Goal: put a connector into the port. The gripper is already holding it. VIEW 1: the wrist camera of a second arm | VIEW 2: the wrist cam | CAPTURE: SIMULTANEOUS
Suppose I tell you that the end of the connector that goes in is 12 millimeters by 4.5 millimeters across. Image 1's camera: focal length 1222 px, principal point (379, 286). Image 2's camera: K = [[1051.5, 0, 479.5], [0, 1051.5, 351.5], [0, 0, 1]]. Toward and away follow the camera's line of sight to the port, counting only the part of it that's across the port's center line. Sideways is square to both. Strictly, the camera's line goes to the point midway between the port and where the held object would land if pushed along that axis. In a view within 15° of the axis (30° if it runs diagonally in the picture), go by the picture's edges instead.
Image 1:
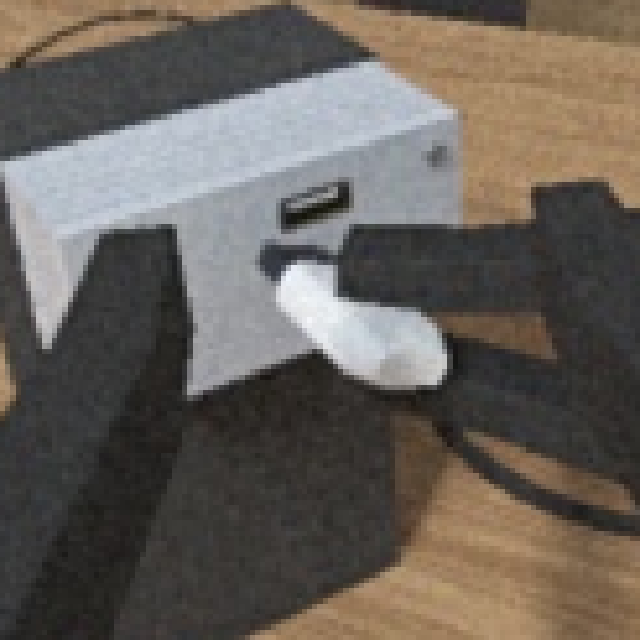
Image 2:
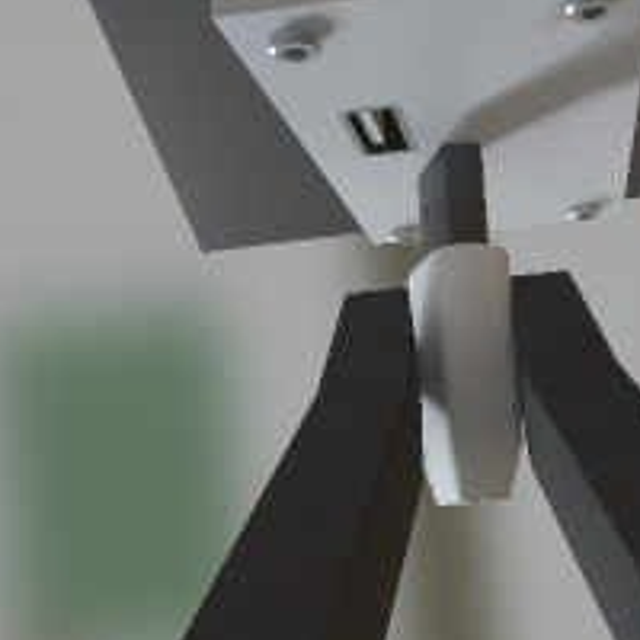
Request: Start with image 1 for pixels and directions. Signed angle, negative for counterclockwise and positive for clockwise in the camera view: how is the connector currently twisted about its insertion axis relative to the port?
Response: 22°
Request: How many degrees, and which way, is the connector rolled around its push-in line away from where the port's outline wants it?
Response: 22° clockwise.
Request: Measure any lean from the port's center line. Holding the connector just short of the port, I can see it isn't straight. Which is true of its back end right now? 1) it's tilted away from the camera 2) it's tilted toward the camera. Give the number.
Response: 2
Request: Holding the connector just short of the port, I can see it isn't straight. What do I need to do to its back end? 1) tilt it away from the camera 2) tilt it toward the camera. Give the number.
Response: 1
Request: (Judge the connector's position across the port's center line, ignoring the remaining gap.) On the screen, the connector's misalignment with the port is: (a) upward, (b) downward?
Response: (b) downward
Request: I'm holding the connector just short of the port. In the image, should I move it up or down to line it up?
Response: up
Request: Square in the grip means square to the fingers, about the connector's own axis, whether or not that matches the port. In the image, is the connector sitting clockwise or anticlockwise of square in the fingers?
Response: clockwise
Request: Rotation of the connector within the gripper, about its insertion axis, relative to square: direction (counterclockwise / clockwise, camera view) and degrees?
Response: clockwise, 17°
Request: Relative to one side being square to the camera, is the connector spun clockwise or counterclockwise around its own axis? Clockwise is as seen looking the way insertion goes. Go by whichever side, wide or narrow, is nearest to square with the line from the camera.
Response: counterclockwise
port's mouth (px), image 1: (315, 206)
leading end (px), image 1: (290, 256)
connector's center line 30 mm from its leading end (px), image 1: (381, 339)
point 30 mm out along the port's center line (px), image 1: (413, 287)
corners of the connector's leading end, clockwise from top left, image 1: (262, 241), (324, 245), (318, 269), (255, 266)
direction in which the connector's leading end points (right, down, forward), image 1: [-0.50, -0.43, 0.75]
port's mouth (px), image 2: (379, 132)
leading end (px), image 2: (447, 160)
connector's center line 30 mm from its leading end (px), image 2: (467, 421)
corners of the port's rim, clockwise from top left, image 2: (345, 113), (391, 107), (409, 149), (368, 154)
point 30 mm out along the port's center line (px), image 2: (404, 404)
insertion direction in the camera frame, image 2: [-0.10, -0.98, 0.17]
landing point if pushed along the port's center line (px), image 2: (446, 145)
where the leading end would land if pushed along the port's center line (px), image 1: (285, 251)
